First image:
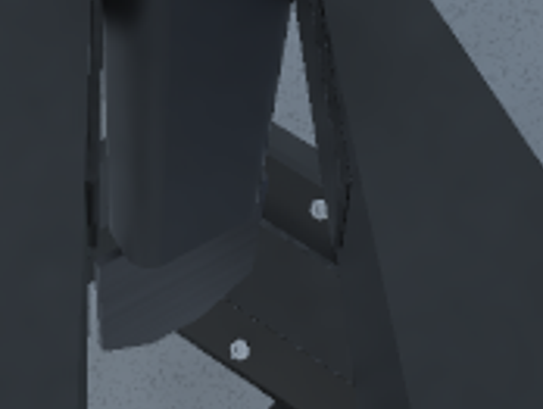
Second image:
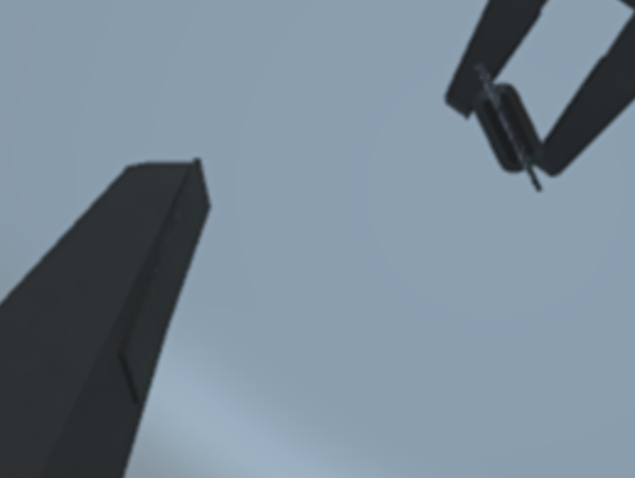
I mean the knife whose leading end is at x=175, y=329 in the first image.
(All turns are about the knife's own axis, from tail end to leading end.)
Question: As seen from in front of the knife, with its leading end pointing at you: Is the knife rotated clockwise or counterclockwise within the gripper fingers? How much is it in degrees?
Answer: clockwise, 29°

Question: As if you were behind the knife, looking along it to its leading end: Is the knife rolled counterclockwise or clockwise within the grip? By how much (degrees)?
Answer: counterclockwise, 29°
